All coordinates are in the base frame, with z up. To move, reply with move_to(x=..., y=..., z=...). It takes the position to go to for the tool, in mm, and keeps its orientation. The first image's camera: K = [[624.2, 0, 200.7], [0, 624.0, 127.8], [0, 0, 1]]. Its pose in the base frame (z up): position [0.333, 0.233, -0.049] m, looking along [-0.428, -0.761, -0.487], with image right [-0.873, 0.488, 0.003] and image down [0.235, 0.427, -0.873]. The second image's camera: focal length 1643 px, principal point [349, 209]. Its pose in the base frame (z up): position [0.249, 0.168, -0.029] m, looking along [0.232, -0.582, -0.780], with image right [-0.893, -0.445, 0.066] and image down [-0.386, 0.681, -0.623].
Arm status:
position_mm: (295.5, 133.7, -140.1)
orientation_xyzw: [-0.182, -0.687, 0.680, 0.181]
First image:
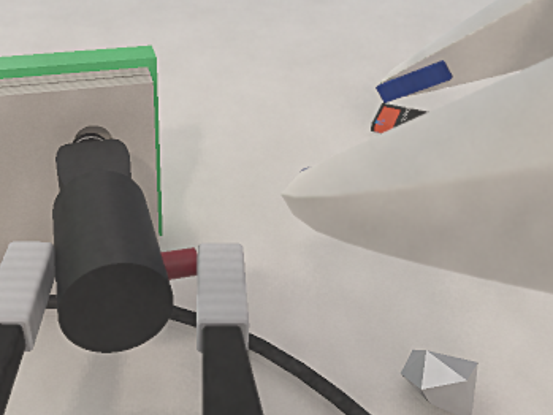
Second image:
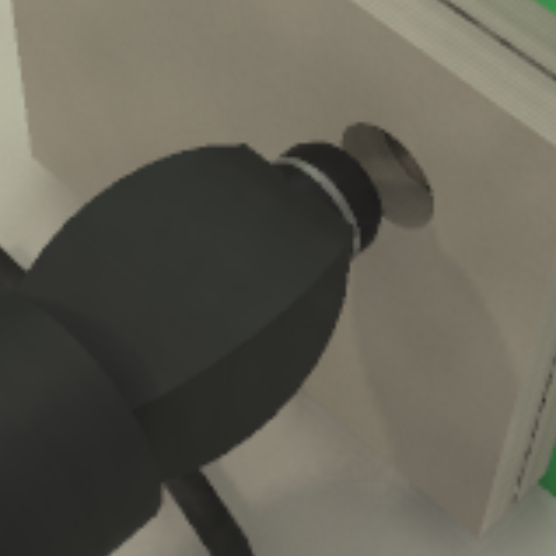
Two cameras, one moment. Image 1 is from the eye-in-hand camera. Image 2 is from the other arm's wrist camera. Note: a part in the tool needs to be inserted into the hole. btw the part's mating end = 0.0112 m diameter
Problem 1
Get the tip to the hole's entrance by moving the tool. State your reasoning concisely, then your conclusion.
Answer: Now at (295.5, 133.7, -140.1)
Move by (-2.6, -4.0, -1.1)
x: 295.5 - 2.6 = 292.9
y: 133.7 - 4.0 = 129.7
z: -140.1 - 1.1 = -141.2
Answer: move_to(x=292.9, y=129.7, z=-141.2)
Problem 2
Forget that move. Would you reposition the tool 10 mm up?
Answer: move_to(x=295.5, y=133.7, z=-130.1)
